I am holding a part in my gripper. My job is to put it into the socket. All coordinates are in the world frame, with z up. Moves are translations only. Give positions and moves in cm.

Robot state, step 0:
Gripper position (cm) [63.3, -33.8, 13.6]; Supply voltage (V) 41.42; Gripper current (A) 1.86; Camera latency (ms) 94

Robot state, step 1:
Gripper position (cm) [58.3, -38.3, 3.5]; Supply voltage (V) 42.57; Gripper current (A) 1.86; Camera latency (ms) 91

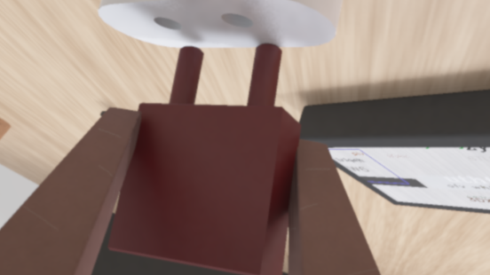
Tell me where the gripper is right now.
[58.3, -38.3, 3.5]
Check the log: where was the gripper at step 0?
[63.3, -33.8, 13.6]
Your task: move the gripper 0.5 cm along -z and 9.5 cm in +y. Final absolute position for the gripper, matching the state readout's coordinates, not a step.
[58.3, -28.8, 3.0]
